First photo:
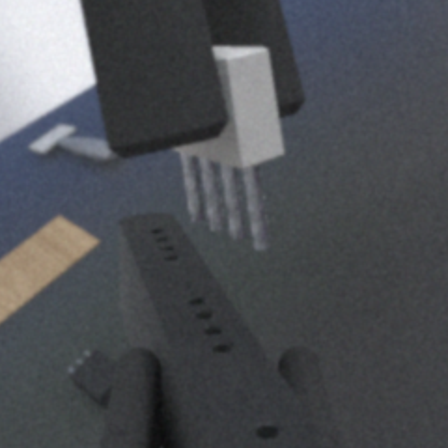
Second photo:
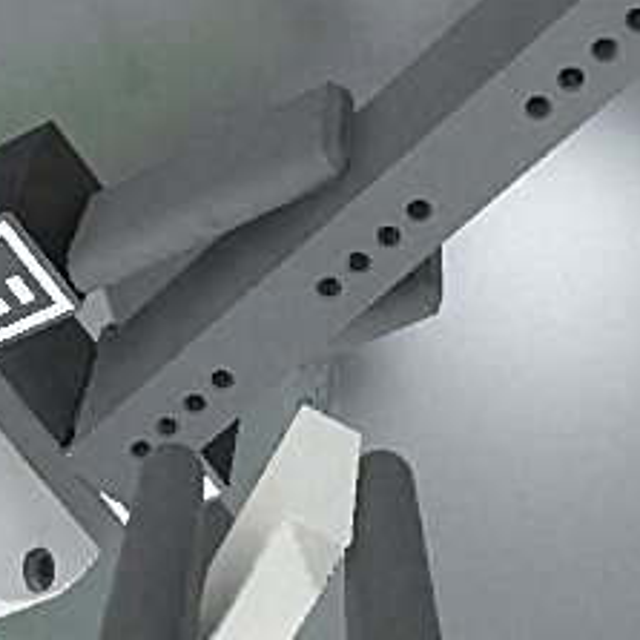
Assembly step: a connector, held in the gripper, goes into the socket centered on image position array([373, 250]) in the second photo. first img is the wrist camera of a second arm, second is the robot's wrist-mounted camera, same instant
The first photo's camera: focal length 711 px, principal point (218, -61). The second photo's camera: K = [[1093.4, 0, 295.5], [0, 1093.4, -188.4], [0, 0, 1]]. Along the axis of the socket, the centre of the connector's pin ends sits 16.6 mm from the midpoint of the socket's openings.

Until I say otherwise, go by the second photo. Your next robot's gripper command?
Swing the connector's rear end 5.3° right and 5.2° away from the camera, pivoting on its leading end. Roll it 17.7° clockwise, as seen from its rear end. Move the connector 8.8 mm right and 8.9 mm toward the camera. Then guide it straight in.
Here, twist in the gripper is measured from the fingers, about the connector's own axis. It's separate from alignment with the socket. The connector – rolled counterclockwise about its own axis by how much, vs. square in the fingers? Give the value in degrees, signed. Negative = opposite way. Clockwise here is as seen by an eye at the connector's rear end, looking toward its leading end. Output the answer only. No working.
-24.5
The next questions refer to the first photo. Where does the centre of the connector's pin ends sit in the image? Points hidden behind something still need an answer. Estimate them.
(228, 232)
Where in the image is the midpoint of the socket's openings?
(207, 322)
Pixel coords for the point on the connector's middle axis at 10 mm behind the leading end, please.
(216, 155)
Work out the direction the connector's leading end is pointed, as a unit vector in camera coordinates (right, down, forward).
[0.15, 0.99, -0.04]
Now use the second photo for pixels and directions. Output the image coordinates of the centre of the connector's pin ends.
(296, 422)
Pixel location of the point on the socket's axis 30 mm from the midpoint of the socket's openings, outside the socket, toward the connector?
(385, 460)
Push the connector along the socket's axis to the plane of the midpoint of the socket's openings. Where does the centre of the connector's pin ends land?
(300, 313)
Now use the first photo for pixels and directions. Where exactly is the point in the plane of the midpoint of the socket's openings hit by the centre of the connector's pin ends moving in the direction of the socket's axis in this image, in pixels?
(231, 365)
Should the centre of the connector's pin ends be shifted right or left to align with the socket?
left
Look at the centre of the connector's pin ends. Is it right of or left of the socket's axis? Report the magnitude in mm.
right, 3.1 mm
